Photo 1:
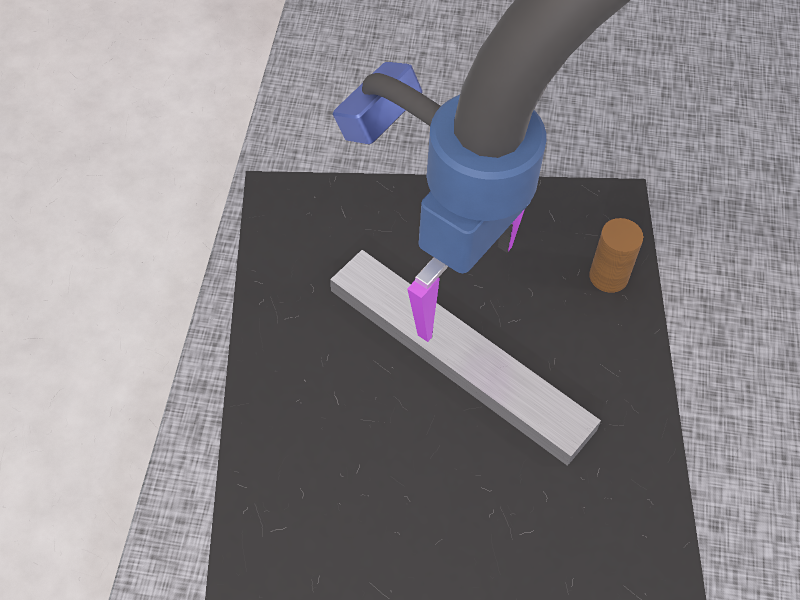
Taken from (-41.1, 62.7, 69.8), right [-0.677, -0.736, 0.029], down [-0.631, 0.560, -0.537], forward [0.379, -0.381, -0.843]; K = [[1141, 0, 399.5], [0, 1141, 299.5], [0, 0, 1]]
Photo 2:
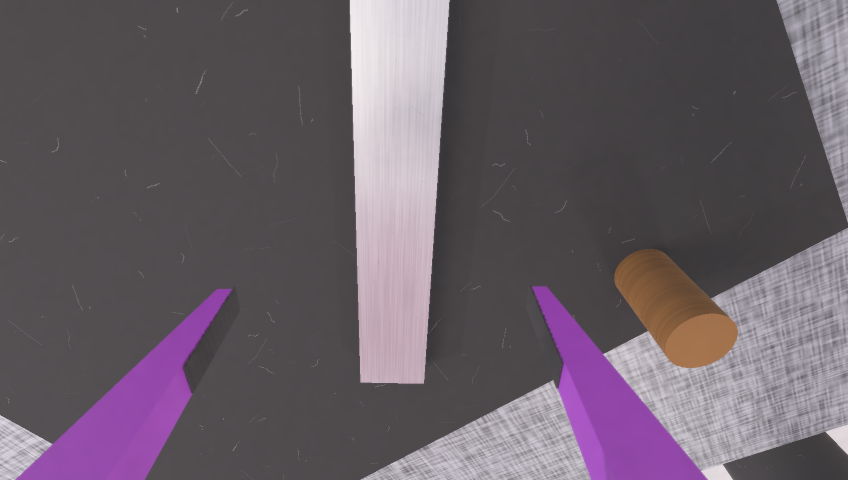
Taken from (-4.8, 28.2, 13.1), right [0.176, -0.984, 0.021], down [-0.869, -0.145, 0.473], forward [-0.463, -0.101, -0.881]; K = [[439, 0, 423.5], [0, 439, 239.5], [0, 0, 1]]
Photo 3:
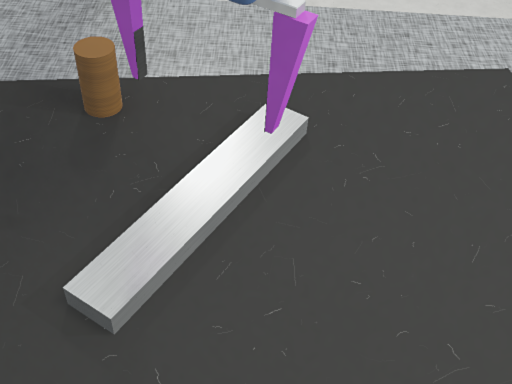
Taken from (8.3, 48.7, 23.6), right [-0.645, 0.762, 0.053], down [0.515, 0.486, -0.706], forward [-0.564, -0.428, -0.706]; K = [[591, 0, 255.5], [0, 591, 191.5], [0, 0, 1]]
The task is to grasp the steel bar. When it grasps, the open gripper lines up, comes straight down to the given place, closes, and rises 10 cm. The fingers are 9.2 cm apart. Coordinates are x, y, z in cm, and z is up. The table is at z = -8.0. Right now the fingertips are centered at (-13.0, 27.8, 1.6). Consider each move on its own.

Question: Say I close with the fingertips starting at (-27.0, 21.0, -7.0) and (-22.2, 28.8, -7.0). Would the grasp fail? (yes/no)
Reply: yes

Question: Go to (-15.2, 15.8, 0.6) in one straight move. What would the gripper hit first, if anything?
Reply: Nothing

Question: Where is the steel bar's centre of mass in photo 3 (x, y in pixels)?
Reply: (204, 197)

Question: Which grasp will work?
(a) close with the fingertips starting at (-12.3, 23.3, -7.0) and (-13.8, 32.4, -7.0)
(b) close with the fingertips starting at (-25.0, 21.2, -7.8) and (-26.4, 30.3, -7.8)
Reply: (a)

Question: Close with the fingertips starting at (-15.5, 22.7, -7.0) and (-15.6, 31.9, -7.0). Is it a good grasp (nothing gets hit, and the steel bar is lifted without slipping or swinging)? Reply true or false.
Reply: false

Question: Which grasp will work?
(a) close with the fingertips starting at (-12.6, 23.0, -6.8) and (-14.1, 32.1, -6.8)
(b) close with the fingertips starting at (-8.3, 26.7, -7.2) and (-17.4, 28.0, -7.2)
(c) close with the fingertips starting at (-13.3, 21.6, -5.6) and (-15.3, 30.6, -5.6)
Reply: (a)

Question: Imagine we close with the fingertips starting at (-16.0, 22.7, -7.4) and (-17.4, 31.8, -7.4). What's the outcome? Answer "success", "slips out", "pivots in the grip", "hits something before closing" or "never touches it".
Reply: pivots in the grip

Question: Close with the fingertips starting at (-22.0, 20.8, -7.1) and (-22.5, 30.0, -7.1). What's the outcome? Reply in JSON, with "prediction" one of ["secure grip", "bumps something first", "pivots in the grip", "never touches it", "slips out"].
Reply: {"prediction": "pivots in the grip"}
